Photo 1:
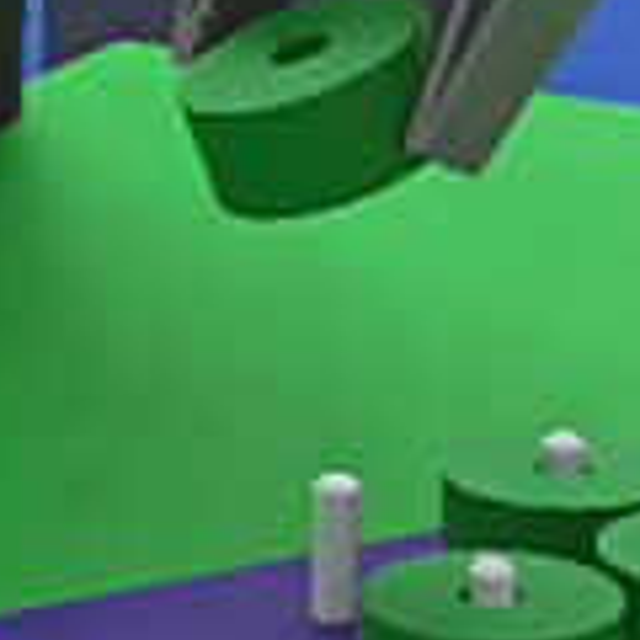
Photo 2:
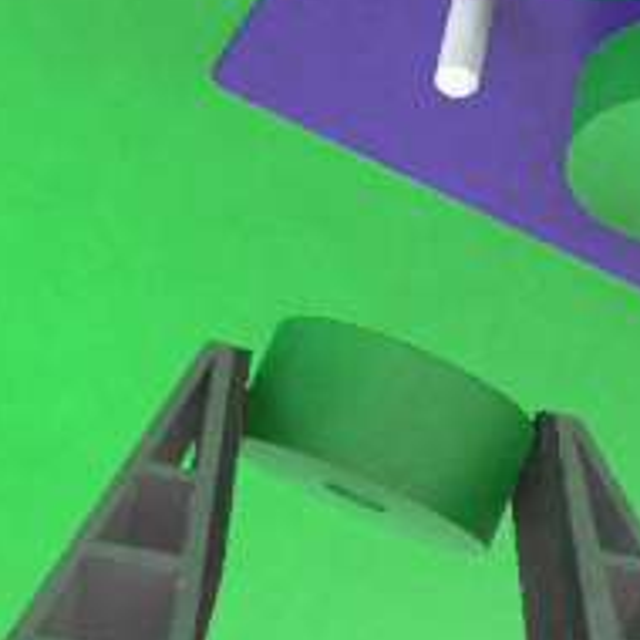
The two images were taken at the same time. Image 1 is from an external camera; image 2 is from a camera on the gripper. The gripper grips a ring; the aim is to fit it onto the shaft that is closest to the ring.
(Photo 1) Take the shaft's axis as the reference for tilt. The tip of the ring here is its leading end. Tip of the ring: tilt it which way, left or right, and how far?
20° to the left
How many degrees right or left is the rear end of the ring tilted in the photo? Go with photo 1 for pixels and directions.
20° left.
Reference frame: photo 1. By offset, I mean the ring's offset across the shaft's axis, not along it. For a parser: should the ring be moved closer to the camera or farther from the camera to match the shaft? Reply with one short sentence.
It should be moved farther from the camera.
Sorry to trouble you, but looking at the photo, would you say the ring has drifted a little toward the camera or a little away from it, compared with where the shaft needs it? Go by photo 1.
toward
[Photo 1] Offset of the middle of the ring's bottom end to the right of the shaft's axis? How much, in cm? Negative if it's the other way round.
-0.1
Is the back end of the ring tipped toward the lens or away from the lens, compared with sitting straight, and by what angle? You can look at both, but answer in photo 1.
Toward the lens, 9°
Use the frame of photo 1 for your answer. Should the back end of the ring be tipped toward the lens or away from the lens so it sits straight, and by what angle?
Away from the lens, 9°
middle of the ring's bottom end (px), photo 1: [339, 157]
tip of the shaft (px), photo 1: [336, 478]
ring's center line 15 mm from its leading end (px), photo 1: [302, 59]
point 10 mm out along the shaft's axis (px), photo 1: [338, 410]
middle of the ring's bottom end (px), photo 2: [406, 378]
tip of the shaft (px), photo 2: [455, 87]
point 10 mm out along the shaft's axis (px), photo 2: [444, 139]
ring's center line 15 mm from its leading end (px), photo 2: [359, 486]
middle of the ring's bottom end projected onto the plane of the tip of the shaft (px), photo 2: [463, 104]
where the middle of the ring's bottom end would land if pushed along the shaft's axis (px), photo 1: [331, 487]
